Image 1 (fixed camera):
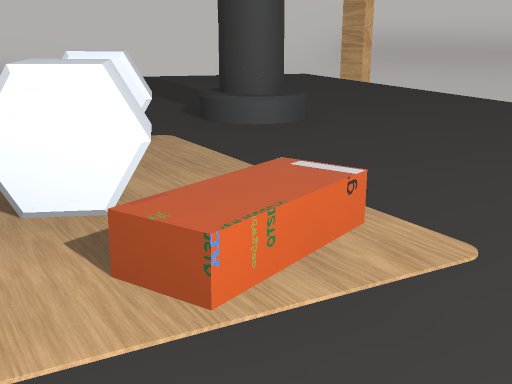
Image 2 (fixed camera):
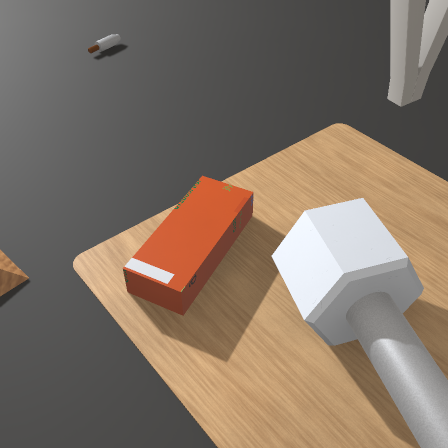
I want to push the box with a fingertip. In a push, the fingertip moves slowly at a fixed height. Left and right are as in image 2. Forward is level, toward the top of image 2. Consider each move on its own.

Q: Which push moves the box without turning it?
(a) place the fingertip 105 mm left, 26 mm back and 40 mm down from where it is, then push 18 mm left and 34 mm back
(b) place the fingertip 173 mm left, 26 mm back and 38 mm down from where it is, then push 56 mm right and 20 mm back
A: (a)

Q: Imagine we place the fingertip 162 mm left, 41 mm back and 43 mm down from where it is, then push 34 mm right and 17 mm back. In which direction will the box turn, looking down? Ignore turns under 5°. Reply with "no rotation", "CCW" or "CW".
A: CW

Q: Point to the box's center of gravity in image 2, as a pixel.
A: (193, 239)

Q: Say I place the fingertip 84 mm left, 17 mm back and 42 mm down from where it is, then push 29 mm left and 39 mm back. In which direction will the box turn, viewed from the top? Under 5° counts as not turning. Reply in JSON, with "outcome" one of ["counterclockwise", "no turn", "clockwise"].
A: {"outcome": "no turn"}

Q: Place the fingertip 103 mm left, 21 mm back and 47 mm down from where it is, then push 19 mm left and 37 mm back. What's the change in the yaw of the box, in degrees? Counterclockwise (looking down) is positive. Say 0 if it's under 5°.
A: 0

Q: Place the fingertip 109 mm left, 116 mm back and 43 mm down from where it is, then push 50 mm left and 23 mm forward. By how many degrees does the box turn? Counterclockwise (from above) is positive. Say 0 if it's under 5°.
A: -45
